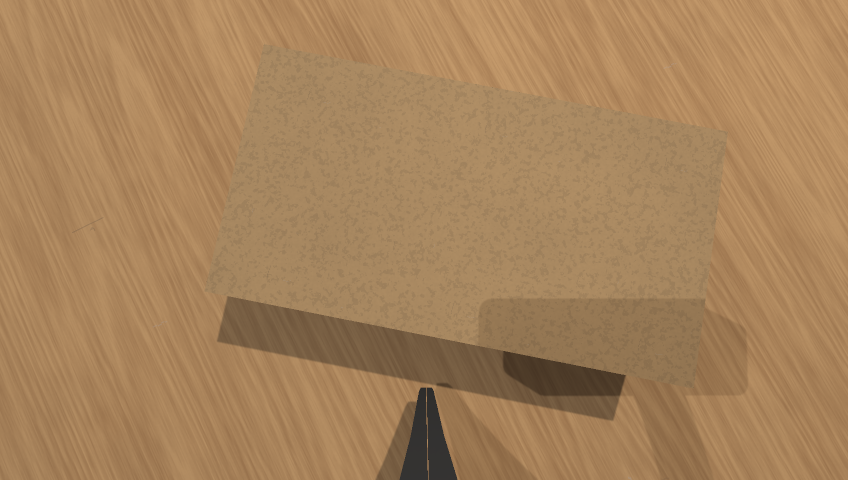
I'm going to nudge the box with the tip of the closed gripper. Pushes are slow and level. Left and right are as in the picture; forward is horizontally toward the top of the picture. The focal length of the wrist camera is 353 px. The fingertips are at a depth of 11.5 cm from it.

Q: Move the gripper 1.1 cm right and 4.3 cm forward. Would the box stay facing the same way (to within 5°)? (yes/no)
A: yes
